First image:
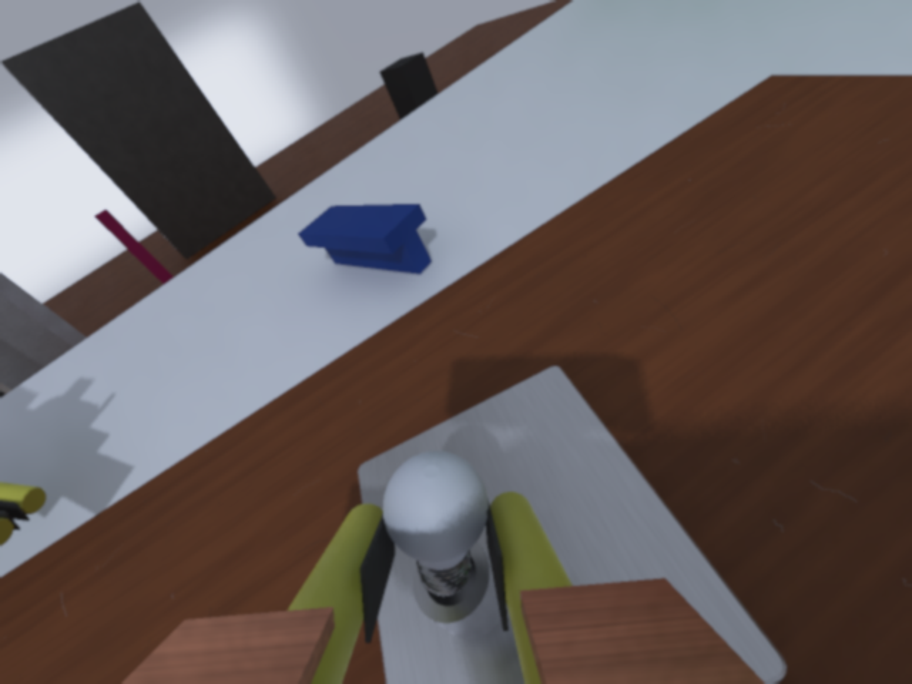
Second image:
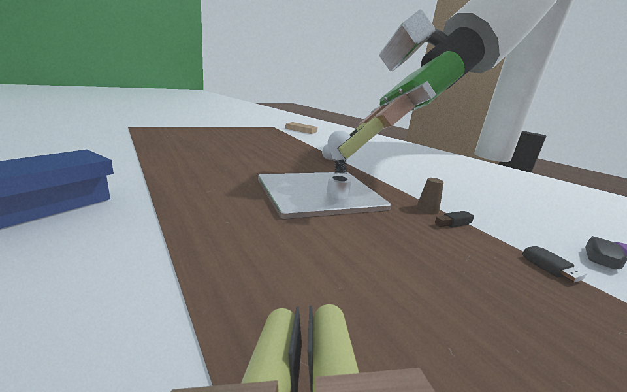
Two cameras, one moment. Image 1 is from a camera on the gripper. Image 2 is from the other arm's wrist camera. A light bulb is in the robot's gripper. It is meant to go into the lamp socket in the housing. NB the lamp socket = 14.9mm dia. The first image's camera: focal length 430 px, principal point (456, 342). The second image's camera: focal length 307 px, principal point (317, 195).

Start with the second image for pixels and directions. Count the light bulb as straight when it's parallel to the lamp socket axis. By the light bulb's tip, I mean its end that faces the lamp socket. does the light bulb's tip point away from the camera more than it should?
no
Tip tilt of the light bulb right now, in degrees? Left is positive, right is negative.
-11°
